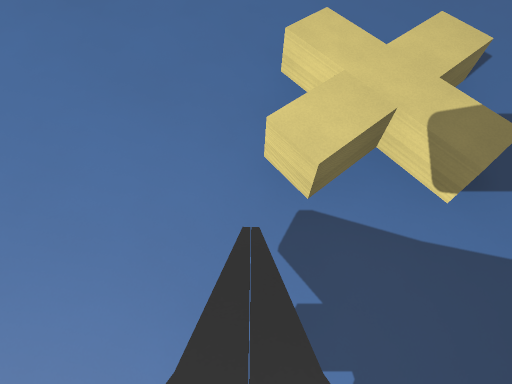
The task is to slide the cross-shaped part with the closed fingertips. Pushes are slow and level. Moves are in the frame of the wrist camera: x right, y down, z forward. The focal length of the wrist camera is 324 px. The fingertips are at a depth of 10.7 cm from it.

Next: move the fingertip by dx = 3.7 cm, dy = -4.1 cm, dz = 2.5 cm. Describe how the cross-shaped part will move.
It slides along with almost no turn.
